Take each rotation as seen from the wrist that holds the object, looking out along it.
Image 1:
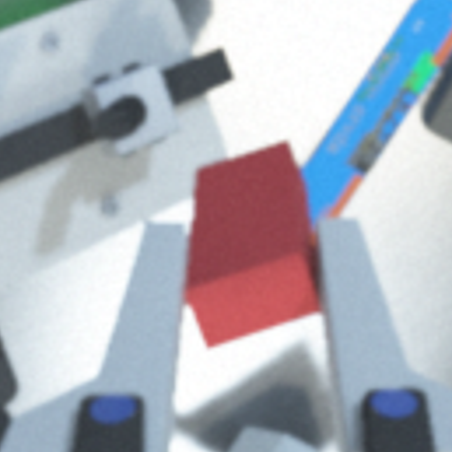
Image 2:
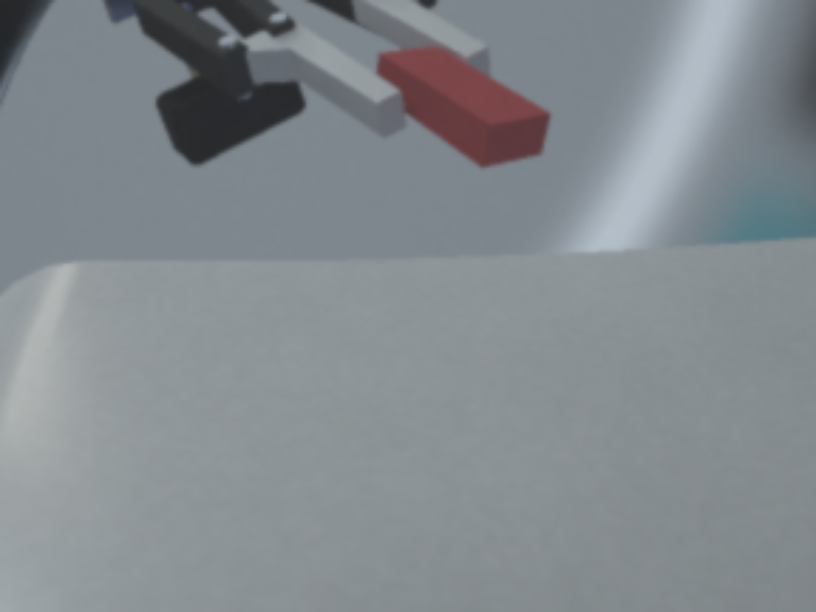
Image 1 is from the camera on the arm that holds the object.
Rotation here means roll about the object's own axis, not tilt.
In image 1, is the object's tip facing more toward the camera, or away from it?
Away
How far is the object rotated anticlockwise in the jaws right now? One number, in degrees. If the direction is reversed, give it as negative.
19
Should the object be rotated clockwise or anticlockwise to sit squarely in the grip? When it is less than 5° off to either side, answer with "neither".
Clockwise
